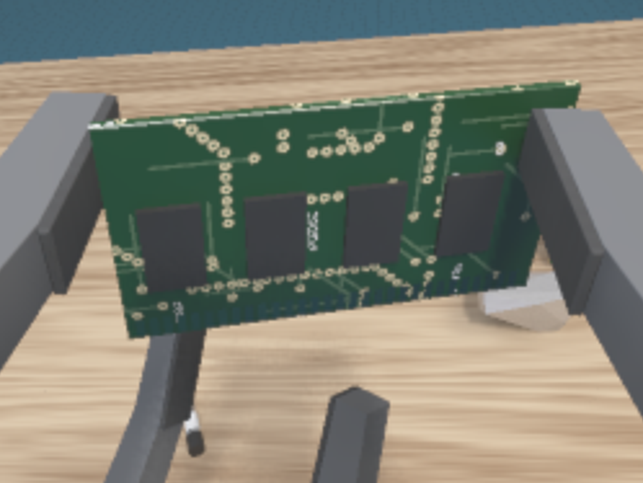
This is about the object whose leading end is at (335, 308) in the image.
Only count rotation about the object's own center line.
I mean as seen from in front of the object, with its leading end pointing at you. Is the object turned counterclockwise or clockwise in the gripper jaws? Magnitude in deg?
Clockwise, 14°
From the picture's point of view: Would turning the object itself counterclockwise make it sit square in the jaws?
No
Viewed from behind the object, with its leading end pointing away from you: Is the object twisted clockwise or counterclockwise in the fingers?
Counterclockwise
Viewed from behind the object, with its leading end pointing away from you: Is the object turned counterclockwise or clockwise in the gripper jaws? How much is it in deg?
Counterclockwise, 14°
